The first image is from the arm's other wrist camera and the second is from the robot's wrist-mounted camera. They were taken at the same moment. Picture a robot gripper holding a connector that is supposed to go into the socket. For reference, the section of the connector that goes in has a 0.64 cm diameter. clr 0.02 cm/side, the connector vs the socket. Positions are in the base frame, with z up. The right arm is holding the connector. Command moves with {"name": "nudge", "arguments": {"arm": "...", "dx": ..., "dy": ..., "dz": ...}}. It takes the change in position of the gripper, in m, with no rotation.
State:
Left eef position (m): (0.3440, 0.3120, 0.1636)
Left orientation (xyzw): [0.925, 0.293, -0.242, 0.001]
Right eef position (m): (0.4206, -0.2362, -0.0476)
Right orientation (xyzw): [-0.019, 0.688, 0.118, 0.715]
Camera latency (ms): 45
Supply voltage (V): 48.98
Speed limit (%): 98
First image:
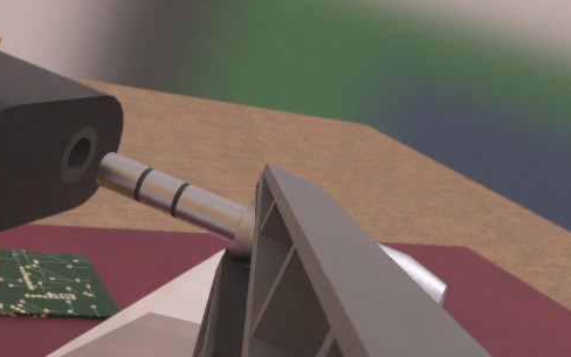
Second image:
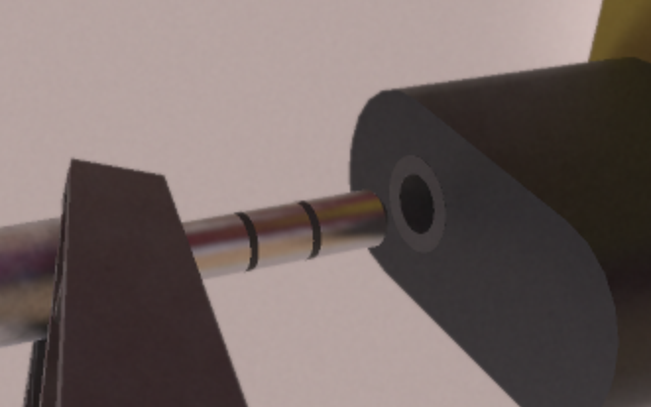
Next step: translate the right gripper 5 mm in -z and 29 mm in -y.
{"name": "nudge", "arguments": {"arm": "right", "dx": 0.0000, "dy": -0.0290, "dz": -0.0050}}
